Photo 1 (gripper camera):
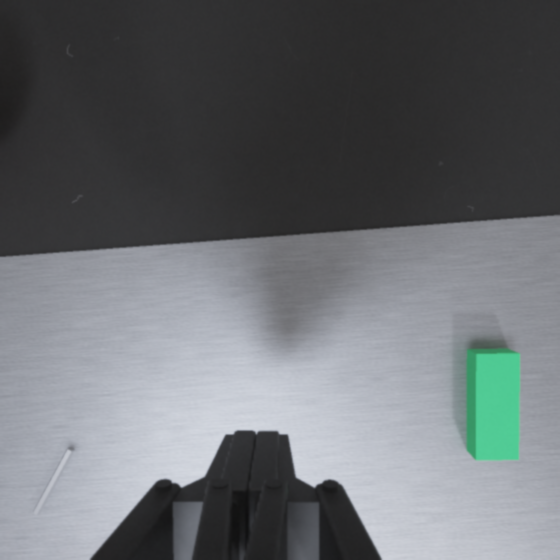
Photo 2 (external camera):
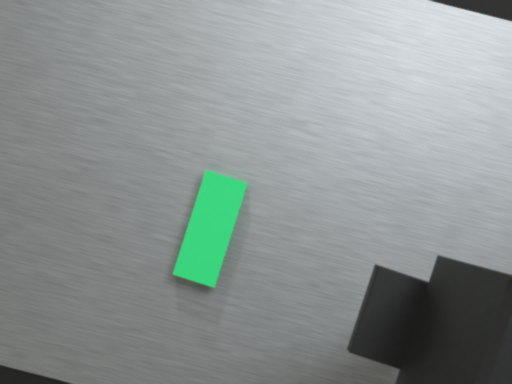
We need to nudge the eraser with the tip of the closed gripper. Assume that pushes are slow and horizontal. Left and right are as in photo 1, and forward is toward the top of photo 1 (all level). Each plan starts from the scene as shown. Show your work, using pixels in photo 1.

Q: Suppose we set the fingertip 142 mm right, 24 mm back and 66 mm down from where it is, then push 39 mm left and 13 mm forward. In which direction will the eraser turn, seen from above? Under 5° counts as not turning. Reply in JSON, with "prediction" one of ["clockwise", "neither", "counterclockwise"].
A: Center of mass: (492, 403)
Path: (546, 453) to (468, 428)
Looking along the push, its line passes 16 mm left of the center of mass.
Pushing on the left turns it clockwise.
Answer: {"prediction": "clockwise"}

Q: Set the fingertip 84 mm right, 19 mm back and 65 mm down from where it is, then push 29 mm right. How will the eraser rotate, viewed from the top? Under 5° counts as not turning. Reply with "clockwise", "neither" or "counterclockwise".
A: Center of mass: (492, 403)
Path: (430, 443) to (489, 442)
Looking along the push, its line passes 19 mm right of the center of mass.
Pushing on the right turns it counterclockwise.
Answer: counterclockwise
